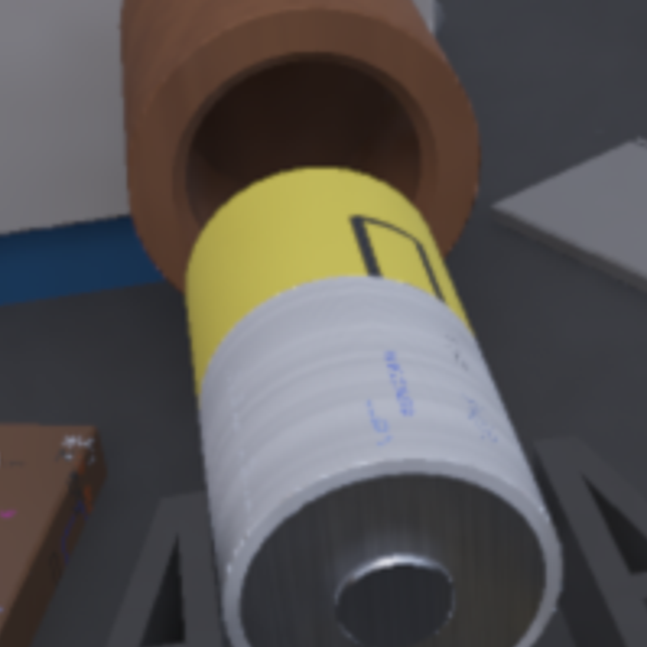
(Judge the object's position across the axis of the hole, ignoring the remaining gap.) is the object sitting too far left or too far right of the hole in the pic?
too far left

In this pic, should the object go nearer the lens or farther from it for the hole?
Nearer

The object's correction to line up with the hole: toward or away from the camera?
Toward

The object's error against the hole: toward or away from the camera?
Away
